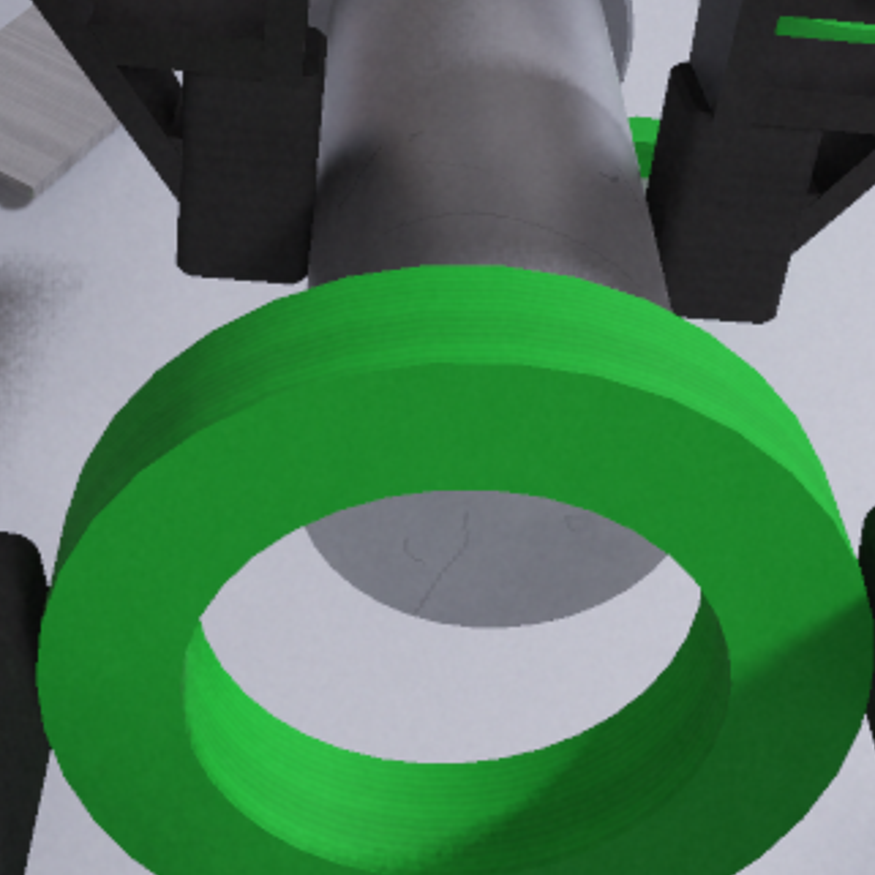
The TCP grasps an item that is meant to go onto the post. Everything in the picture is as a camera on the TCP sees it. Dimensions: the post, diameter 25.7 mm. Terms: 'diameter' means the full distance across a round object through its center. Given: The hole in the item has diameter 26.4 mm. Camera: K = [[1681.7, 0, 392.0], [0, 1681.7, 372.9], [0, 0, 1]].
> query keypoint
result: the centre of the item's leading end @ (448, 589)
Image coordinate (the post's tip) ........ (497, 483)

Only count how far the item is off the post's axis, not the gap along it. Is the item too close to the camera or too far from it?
Too close
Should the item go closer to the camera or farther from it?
Farther
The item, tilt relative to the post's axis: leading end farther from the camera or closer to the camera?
Farther
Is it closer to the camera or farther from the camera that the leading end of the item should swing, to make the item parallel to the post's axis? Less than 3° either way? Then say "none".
none
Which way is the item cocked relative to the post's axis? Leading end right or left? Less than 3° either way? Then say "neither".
neither
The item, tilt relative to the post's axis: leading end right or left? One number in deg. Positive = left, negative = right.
1
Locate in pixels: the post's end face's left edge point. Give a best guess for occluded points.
(294, 494)
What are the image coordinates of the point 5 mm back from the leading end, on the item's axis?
(453, 659)
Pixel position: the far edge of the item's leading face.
(466, 840)
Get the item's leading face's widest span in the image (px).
773 px
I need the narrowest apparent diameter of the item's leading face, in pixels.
576 px
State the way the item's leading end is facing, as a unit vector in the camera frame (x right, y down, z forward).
[-0.01, -0.58, 0.82]
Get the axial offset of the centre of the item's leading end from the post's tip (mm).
17.2 mm
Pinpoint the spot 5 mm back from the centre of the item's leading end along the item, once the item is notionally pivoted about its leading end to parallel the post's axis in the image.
(451, 661)
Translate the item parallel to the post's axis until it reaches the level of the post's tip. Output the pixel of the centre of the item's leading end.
(441, 387)
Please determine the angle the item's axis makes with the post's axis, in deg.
2°
